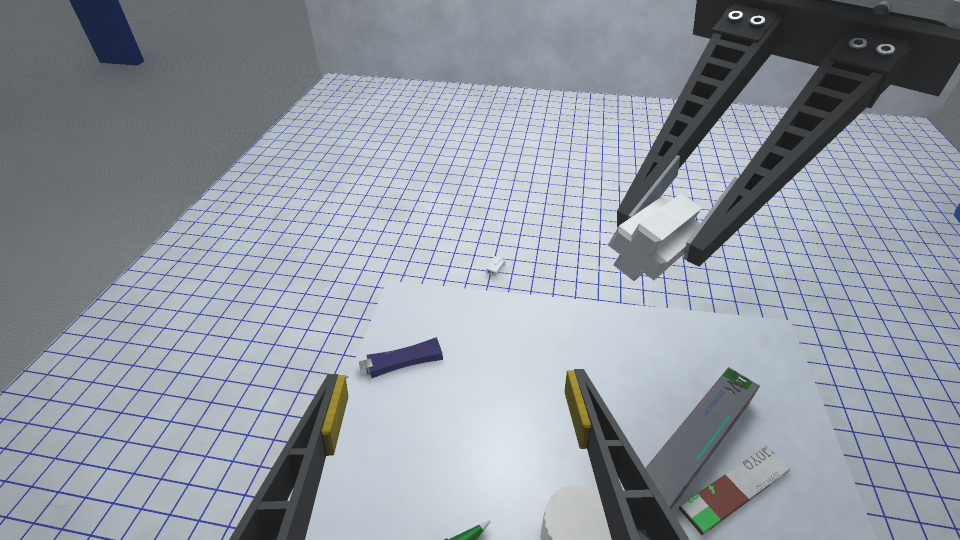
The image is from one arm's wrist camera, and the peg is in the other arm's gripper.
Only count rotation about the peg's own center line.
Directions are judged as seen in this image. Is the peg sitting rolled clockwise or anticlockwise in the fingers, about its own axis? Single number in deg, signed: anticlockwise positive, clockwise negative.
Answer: -13

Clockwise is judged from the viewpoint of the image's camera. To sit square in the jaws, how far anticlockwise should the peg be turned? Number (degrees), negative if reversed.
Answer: 13

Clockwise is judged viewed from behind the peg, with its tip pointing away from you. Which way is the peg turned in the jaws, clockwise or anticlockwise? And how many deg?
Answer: 13 degrees anticlockwise

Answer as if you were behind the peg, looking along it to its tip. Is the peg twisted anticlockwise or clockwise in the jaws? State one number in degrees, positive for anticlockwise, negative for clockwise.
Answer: 13
